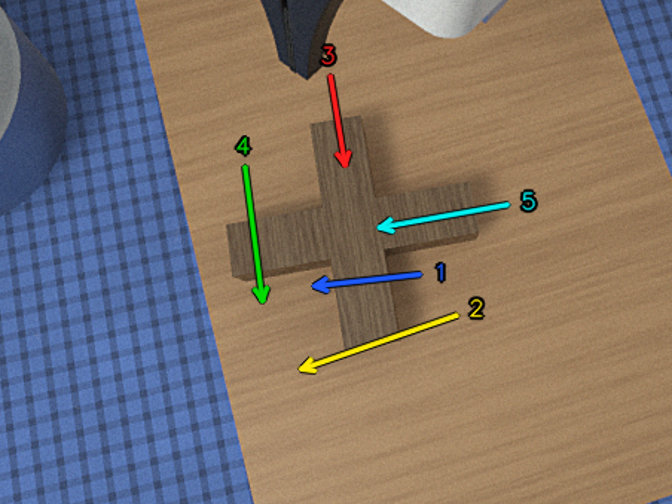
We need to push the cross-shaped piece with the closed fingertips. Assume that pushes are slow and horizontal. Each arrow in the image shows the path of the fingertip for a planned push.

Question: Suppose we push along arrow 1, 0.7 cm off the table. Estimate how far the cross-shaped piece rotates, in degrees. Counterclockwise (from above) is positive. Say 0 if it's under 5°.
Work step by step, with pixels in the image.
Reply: The push goes from [419, 274] to [314, 286].
In the image, it goes mostly left.
The center of mass is at [355, 232].
The push's line passes below the center of mass.
Pushing left, below the center of mass, turns it clockwise.
Answer: -37
